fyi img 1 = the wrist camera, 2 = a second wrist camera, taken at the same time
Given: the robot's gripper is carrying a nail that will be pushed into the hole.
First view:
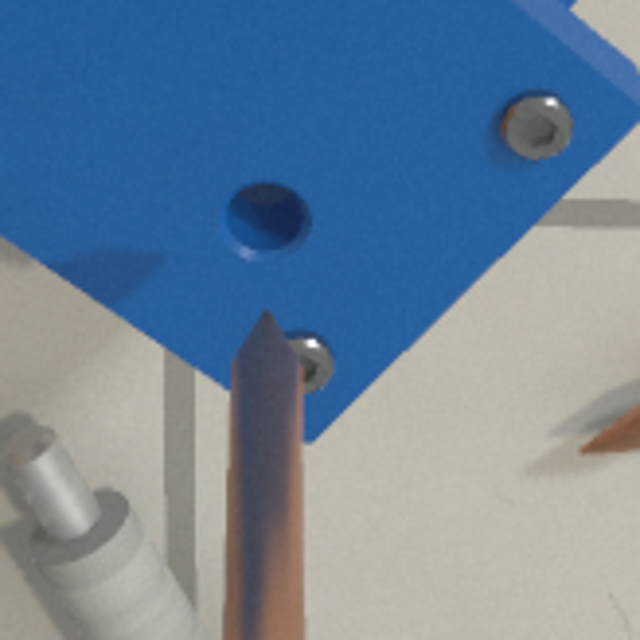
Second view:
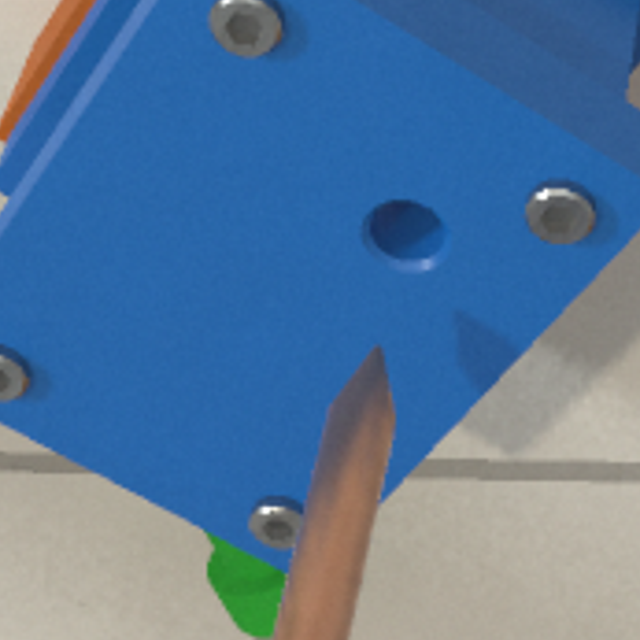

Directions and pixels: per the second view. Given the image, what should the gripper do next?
It's lined up and straight, so slide it straight in.
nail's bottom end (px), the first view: [266, 314]
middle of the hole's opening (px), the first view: [264, 221]
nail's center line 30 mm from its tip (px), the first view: [264, 599]
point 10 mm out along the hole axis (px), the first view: [264, 297]
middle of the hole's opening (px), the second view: [406, 236]
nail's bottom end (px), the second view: [378, 349]
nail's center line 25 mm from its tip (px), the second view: [314, 623]
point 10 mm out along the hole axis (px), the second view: [384, 328]
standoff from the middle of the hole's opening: 12.3 mm
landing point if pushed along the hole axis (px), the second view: [404, 234]
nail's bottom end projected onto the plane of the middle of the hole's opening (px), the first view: [267, 220]
